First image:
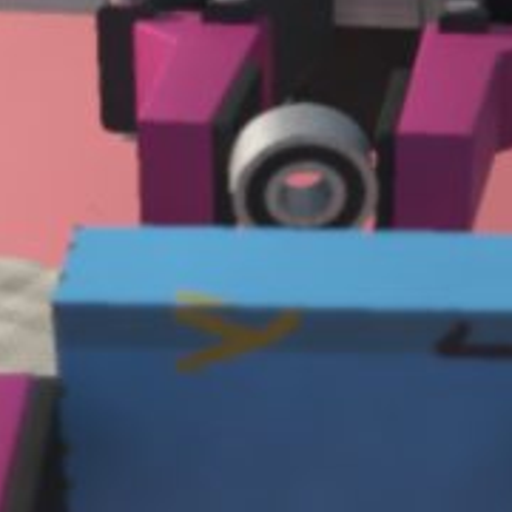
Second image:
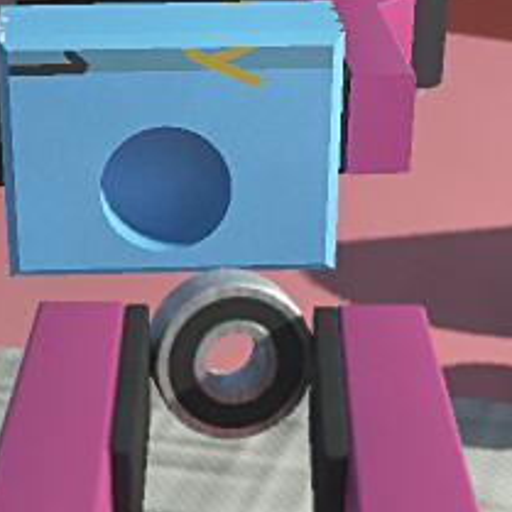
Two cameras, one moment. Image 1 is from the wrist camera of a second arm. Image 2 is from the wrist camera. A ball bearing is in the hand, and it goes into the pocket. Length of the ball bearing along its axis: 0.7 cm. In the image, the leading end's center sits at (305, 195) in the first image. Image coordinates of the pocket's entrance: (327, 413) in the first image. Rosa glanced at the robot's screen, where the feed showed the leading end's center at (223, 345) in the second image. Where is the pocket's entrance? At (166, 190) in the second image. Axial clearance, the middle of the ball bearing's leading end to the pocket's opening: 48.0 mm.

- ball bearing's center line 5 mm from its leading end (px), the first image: (302, 171)
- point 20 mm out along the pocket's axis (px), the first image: (334, 314)
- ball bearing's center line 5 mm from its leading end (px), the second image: (232, 358)
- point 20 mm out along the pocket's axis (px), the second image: (172, 248)
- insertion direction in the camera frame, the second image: [-0.05, -0.50, 0.87]
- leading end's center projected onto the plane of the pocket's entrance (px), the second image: (199, 185)
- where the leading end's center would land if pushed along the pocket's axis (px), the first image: (281, 408)

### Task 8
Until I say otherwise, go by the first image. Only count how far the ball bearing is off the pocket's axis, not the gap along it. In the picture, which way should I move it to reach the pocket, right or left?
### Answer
right

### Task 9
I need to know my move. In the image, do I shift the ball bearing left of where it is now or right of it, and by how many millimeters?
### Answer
Right of it, 4 mm

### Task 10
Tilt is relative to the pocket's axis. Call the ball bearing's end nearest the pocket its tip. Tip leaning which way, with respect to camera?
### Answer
Away from the camera.

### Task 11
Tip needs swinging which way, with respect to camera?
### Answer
Toward the camera.
